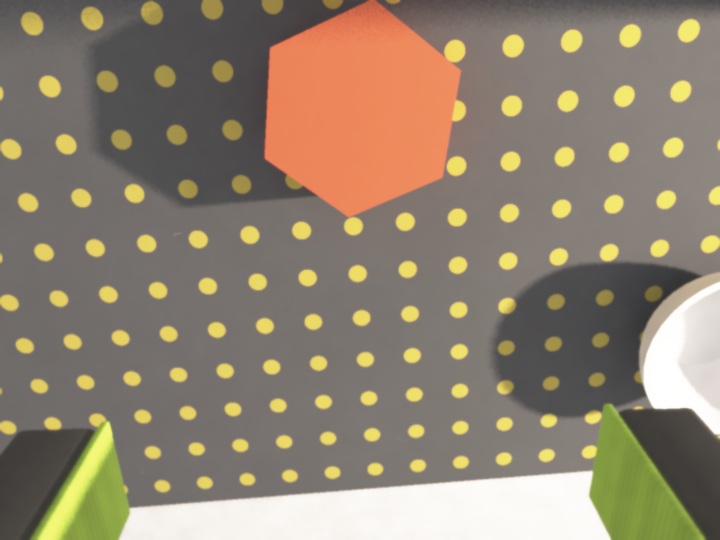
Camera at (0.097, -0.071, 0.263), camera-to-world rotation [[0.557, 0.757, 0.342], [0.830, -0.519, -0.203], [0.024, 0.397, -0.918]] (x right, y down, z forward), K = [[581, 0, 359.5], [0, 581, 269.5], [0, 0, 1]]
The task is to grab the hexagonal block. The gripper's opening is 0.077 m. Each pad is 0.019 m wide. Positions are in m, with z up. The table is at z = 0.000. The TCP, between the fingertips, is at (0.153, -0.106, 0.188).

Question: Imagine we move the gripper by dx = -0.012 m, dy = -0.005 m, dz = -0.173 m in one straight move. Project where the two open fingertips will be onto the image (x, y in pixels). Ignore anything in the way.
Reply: (233, 169) and (412, 164)

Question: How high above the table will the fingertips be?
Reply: 0.015 m

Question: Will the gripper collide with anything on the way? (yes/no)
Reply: yes

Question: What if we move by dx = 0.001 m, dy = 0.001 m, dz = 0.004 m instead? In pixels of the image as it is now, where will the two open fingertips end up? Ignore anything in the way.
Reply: (123, 485) and (615, 467)

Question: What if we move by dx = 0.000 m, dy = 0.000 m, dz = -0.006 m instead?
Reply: (132, 445) and (582, 429)

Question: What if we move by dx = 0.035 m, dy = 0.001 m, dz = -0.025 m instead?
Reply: (274, 489) and (620, 477)

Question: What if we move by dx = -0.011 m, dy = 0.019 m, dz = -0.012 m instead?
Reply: (184, 322) and (643, 307)

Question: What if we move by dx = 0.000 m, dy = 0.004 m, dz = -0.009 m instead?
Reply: (156, 420) and (594, 405)
